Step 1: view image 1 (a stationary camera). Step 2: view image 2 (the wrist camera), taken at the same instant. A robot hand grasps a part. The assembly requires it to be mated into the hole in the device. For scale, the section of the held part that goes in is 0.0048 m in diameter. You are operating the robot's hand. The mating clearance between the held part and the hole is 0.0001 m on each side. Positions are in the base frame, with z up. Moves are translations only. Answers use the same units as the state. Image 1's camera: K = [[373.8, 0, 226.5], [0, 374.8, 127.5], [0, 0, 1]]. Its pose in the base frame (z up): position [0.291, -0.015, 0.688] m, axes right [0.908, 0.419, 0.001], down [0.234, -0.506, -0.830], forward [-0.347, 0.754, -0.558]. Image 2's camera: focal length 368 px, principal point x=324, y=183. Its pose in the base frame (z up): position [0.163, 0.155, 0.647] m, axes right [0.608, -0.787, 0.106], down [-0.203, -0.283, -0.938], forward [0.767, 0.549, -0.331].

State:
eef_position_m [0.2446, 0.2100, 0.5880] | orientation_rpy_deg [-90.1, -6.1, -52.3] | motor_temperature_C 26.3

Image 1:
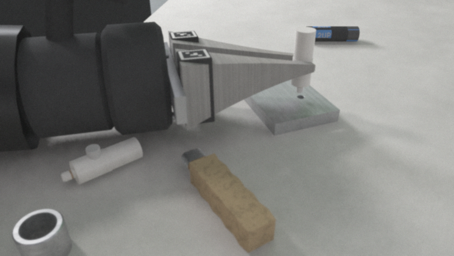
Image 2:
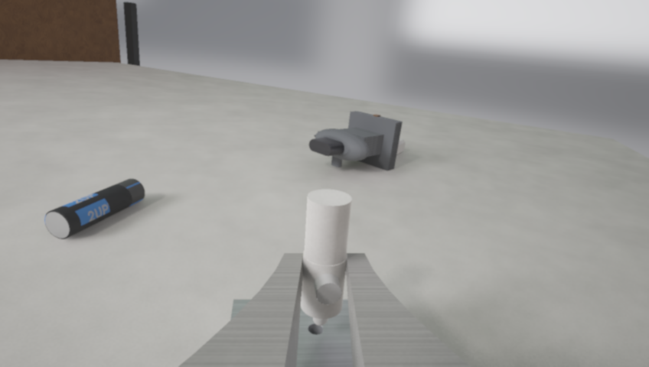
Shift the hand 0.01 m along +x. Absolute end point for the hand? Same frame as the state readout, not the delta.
[0.2546, 0.2100, 0.5880]

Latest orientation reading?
[-90.1, -6.1, -52.3]
